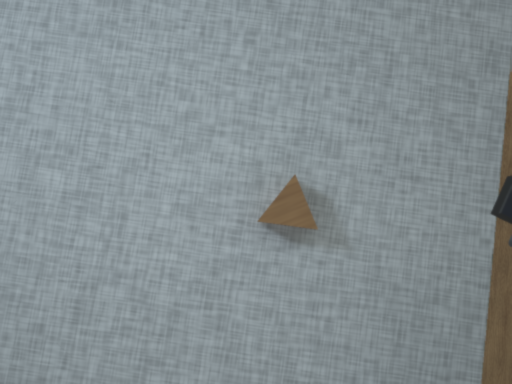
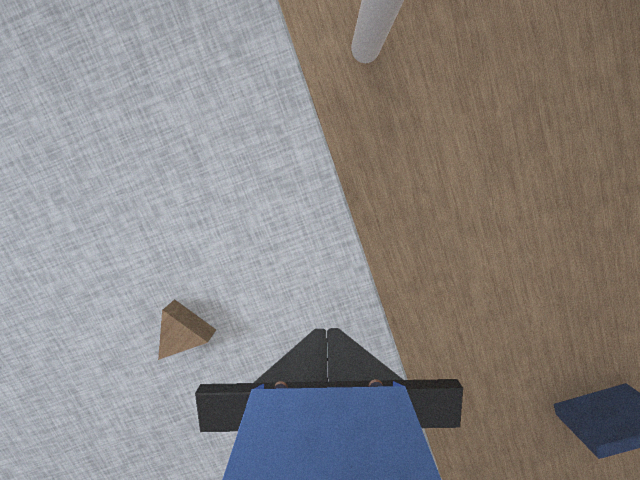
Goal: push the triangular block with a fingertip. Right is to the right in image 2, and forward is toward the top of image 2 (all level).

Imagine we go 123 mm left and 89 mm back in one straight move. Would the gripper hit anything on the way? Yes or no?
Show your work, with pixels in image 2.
Path of the gripper's tip: (326, 335) to (119, 470)
Height above the table: 79 mm to 79 mm
Nothing is in the way.
Answer: No
